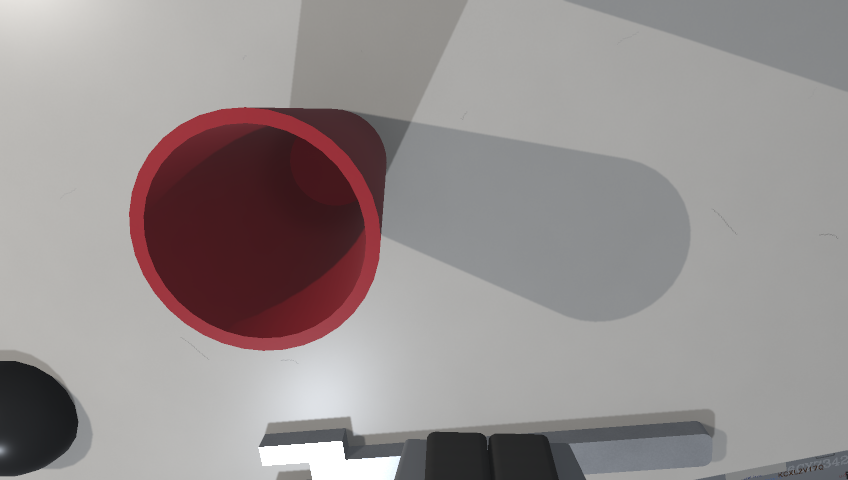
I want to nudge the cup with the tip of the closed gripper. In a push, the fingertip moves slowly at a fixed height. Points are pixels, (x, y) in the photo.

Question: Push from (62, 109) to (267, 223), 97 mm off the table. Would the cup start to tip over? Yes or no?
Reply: Yes
